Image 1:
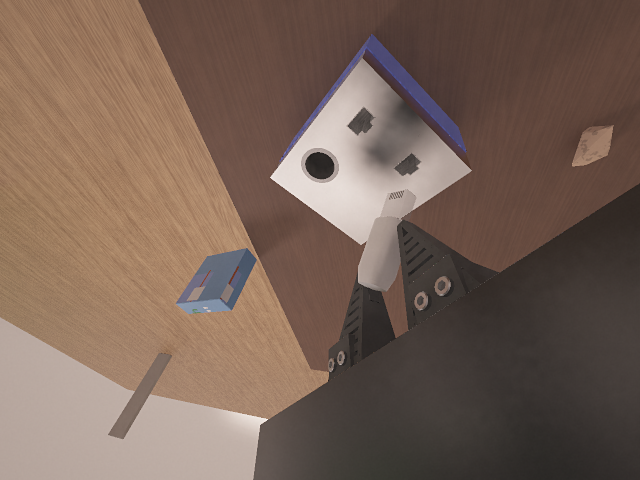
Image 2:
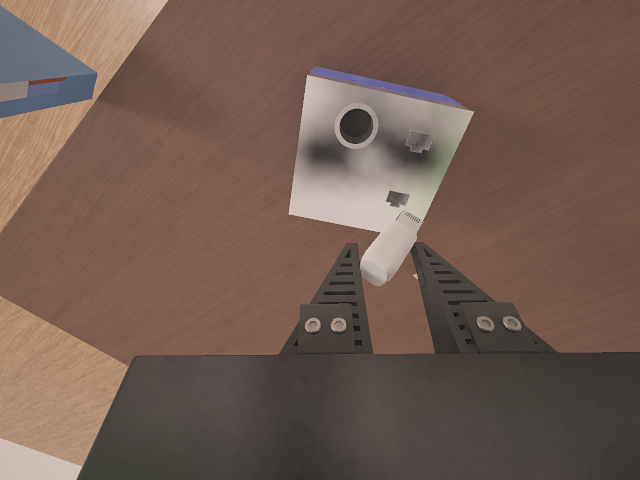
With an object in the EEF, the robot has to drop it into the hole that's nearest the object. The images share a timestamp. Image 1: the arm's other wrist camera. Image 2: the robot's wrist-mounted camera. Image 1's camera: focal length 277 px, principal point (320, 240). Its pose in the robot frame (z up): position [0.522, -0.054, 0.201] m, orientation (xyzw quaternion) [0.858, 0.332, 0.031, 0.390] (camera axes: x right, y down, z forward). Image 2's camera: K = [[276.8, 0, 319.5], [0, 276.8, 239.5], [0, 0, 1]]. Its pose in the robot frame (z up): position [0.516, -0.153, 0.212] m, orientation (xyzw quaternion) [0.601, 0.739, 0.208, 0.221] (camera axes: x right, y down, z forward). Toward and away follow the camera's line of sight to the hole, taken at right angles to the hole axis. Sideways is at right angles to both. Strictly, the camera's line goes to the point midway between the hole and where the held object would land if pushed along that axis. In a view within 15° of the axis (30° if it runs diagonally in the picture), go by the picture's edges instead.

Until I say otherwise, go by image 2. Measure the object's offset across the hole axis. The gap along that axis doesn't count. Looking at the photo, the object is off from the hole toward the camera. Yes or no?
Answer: Yes
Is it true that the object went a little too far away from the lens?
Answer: No
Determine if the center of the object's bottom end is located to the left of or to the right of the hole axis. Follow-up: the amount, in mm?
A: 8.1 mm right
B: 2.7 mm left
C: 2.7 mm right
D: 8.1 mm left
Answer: C
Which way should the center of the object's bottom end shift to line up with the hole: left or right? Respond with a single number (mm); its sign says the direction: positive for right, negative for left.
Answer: -2.7
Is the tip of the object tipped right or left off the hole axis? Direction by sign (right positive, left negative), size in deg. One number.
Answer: 27
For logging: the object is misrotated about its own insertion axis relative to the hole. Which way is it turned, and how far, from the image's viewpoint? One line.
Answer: clockwise 7 degrees
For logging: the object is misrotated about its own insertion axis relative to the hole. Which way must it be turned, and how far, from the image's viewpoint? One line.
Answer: counterclockwise 7 degrees
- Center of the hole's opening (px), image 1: (407, 165)
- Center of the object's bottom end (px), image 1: (402, 194)
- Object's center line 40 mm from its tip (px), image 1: (375, 275)
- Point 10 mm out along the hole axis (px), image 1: (407, 174)
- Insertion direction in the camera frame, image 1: [0.21, -0.69, 0.69]
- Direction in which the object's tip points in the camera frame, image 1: [0.36, -0.90, 0.26]
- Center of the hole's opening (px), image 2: (397, 198)
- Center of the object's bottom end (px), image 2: (410, 220)
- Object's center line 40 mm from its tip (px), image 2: (377, 266)
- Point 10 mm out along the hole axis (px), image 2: (400, 205)
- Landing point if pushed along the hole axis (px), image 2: (400, 191)
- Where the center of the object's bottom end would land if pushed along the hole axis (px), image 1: (402, 159)
